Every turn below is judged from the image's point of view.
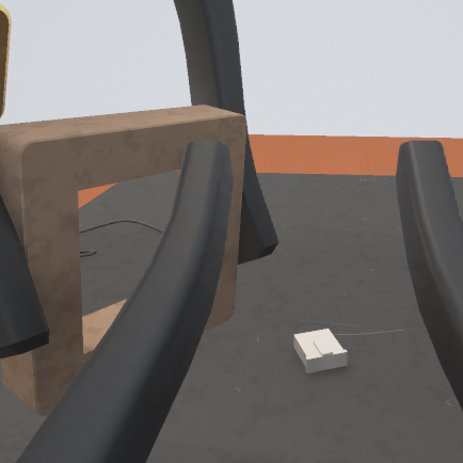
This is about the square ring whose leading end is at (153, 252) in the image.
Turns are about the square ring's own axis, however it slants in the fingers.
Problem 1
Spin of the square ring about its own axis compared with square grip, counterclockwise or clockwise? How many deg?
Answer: 2° counterclockwise
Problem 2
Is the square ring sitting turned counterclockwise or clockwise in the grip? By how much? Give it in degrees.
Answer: 2° counterclockwise
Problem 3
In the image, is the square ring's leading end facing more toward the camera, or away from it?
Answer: Toward
